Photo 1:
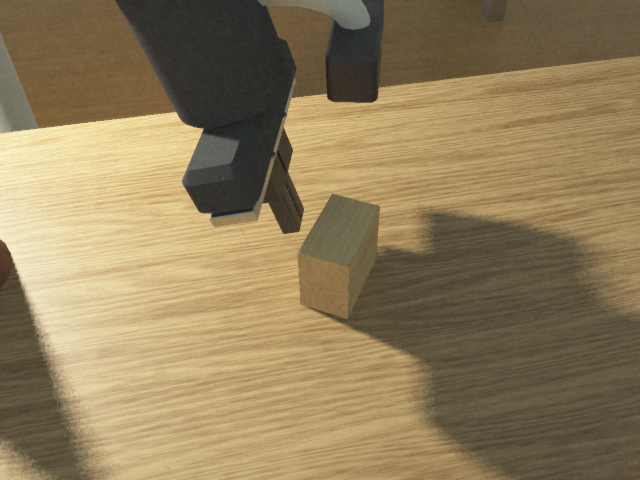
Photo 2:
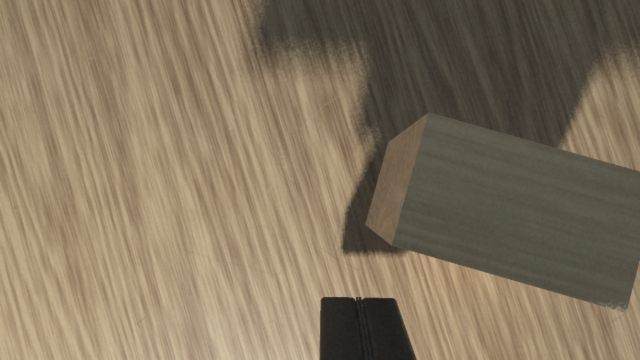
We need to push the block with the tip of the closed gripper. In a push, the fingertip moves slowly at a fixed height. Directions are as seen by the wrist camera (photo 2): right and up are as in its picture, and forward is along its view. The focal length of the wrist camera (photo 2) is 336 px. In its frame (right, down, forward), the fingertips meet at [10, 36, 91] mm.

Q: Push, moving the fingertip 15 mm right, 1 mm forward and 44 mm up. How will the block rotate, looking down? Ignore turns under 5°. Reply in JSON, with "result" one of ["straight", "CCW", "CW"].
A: {"result": "CW"}
